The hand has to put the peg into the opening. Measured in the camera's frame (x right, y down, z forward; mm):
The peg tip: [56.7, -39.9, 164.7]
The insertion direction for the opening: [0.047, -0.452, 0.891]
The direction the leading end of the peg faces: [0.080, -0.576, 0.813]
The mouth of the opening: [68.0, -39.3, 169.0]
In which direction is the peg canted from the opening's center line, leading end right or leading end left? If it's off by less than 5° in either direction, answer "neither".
neither
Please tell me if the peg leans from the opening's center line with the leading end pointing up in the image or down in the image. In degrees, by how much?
Up, 8°
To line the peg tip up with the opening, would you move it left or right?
Right
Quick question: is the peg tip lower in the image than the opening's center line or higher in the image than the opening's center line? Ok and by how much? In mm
Higher, 2.5 mm
